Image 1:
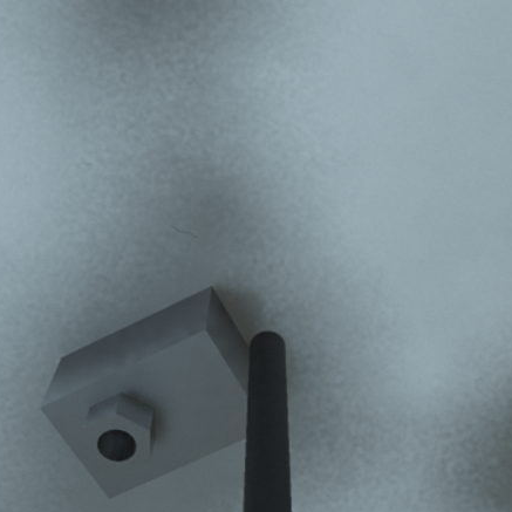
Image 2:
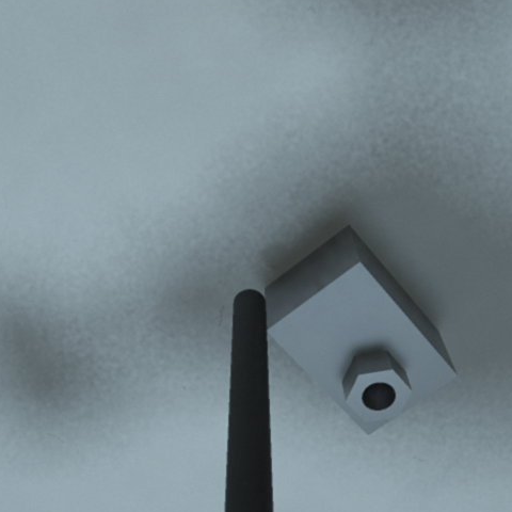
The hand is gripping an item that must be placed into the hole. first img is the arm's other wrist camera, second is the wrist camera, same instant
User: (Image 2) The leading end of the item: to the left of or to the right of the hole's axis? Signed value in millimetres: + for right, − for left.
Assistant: -27.5
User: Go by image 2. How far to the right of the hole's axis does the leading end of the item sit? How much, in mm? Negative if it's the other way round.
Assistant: -27.5
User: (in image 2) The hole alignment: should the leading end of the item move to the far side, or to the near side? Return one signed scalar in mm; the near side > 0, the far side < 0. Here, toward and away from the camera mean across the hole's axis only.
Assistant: -31.6
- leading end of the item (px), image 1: x=267, y=347
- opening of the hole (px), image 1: x=116, y=445
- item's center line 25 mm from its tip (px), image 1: x=267, y=410
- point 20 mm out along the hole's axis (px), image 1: x=101, y=502
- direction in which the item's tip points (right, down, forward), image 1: [-0.06, -0.45, 0.89]
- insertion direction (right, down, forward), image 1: [-0.06, -0.45, 0.89]
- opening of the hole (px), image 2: x=378, y=396
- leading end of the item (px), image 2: x=249, y=303
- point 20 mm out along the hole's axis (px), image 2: x=391, y=446
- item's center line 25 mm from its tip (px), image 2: x=249, y=361
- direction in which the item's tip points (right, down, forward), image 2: [-0.06, -0.45, 0.89]
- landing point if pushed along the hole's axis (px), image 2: x=249, y=301
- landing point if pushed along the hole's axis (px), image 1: x=267, y=344
